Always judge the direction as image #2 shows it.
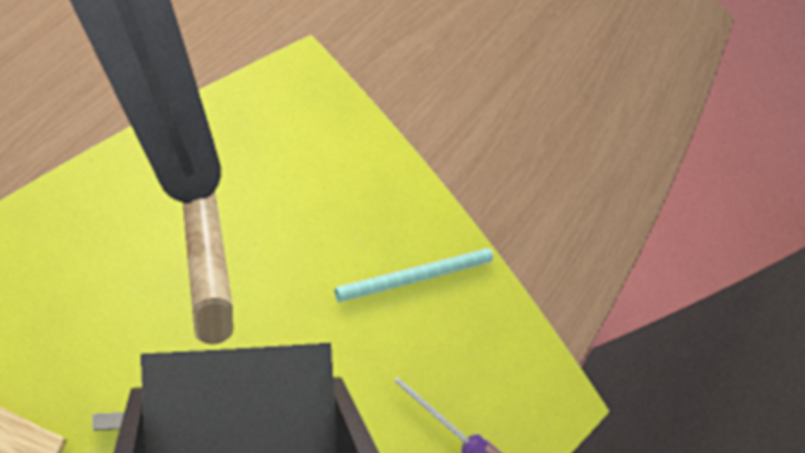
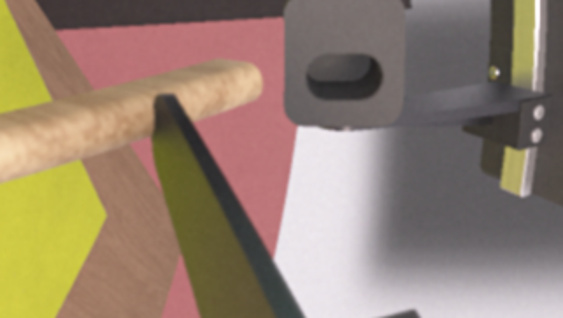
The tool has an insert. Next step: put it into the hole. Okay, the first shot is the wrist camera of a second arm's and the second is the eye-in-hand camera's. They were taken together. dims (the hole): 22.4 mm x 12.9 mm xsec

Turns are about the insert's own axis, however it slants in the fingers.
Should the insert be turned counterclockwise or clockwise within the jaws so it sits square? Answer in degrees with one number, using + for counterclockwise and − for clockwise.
-4

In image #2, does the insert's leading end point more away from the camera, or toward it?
away
